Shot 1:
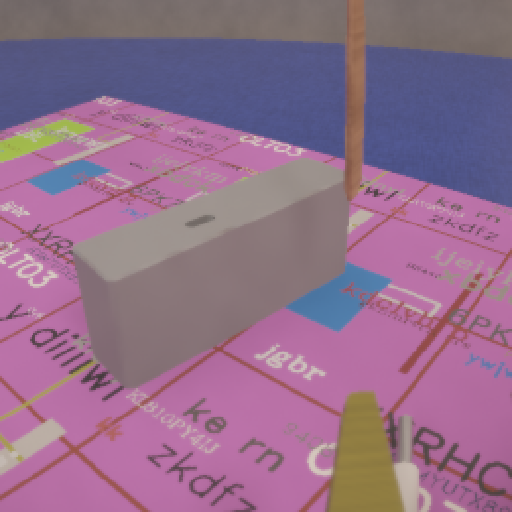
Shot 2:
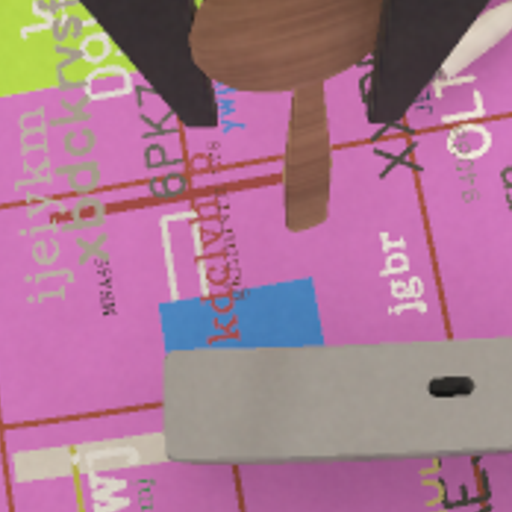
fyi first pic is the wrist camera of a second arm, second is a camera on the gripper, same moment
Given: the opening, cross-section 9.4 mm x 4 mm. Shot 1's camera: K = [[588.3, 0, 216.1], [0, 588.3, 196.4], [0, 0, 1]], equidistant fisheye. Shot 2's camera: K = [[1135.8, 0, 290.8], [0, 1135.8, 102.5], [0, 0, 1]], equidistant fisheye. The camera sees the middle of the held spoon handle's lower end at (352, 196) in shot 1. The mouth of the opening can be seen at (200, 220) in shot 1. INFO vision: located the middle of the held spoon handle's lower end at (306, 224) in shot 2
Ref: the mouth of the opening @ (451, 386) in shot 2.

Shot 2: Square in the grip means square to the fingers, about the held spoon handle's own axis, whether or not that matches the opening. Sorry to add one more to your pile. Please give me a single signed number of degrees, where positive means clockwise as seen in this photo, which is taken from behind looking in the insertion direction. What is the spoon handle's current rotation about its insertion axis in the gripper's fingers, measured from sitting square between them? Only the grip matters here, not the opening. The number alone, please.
-17
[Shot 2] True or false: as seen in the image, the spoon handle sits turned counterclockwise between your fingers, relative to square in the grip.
True
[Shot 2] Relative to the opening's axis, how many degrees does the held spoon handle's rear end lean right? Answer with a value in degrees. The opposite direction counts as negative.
+2
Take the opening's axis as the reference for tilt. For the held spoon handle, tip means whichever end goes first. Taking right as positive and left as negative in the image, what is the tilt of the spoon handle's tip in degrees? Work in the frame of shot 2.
-2°
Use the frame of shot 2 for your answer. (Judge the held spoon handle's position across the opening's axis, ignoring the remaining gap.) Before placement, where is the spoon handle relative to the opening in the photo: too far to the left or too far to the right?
It's too far to the left.
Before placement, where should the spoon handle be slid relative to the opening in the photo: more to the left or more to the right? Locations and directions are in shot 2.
It should be slid more to the right.
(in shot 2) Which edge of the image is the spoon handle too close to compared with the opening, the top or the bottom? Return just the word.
top
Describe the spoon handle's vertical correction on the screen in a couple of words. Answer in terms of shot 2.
Move it down
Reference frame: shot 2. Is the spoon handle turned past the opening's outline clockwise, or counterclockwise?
counterclockwise
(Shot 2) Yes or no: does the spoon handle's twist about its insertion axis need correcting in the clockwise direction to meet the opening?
Yes
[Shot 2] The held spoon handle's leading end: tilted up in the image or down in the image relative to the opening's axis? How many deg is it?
0°
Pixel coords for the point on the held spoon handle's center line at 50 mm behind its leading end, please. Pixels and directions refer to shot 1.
(355, 11)
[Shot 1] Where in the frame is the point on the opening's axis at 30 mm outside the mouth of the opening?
(194, 121)
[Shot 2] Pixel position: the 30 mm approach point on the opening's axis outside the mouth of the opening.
(466, 372)
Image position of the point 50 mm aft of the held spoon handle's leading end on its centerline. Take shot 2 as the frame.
(307, 150)
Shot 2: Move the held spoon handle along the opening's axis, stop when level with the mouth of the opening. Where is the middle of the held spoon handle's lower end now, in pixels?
(308, 235)
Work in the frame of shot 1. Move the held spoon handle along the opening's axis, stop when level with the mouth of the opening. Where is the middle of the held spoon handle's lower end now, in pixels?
(350, 228)
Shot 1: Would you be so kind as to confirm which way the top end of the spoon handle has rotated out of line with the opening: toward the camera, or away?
Toward
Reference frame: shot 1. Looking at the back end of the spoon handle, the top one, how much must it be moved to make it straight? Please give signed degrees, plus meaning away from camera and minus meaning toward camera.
+2°
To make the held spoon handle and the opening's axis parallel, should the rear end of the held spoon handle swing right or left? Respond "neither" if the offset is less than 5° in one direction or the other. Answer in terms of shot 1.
neither
